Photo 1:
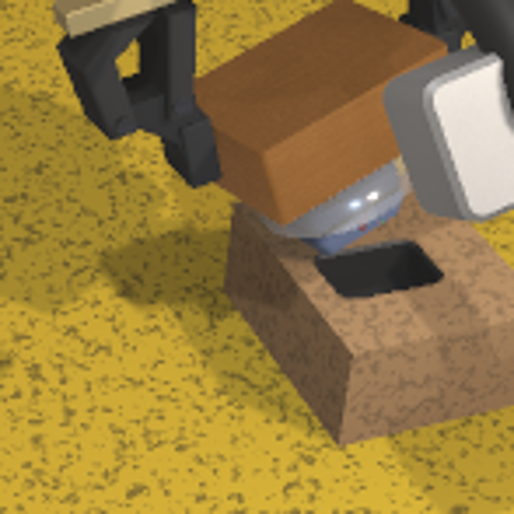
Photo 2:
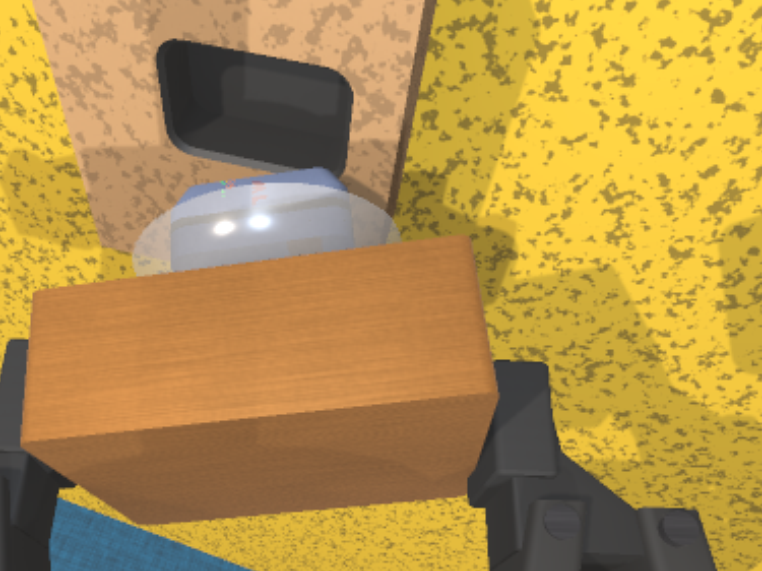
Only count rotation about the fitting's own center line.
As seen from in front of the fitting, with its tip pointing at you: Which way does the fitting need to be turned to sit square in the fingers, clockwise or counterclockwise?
counterclockwise

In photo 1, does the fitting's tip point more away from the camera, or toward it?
away
